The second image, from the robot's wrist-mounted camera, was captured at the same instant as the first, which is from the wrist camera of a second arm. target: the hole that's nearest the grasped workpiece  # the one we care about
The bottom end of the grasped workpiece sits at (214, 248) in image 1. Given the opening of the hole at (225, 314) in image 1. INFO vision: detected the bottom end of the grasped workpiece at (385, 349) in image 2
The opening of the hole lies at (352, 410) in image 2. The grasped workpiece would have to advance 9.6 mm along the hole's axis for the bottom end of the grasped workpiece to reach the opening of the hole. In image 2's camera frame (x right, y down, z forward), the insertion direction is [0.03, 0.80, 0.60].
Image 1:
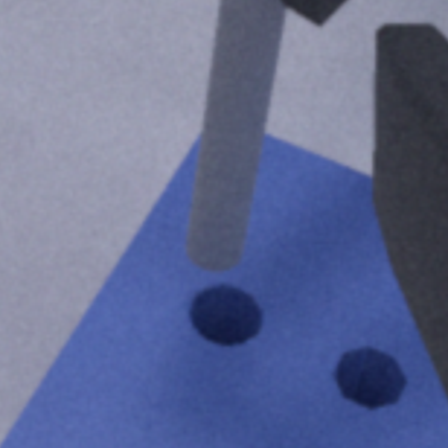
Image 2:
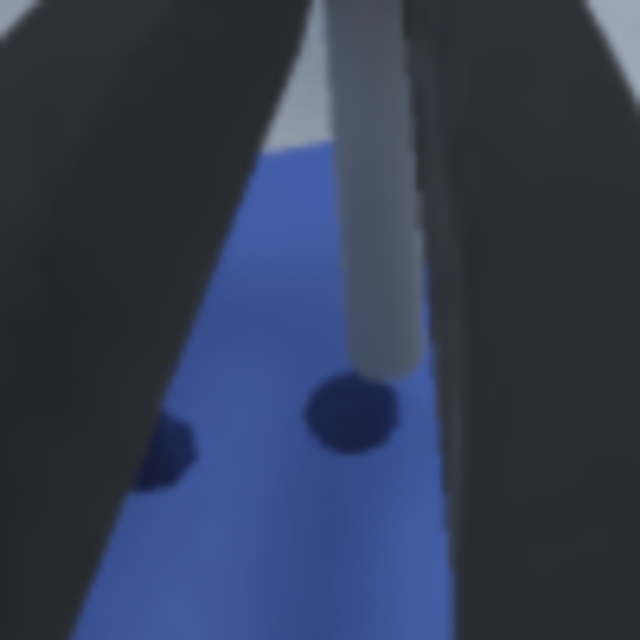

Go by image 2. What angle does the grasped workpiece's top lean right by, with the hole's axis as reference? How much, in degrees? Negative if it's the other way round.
0
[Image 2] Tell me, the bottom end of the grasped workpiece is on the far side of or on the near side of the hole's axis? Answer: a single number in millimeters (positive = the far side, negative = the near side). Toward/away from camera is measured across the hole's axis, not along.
-0.8
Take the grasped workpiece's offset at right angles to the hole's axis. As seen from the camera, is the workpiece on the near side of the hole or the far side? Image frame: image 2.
near
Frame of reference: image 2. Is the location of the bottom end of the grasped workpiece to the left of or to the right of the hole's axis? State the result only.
right
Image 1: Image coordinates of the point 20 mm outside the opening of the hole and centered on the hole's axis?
(243, 211)
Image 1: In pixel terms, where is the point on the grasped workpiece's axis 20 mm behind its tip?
(232, 138)
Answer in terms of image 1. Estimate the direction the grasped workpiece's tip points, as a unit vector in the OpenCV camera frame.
[-0.06, 0.69, 0.72]
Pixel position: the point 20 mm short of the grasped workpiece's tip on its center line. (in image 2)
(377, 197)
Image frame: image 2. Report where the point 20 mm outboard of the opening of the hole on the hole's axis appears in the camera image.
(342, 268)
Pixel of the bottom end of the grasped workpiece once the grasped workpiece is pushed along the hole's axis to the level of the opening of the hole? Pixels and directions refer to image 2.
(389, 415)
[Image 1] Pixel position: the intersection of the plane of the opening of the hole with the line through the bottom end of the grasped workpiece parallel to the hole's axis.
(206, 296)
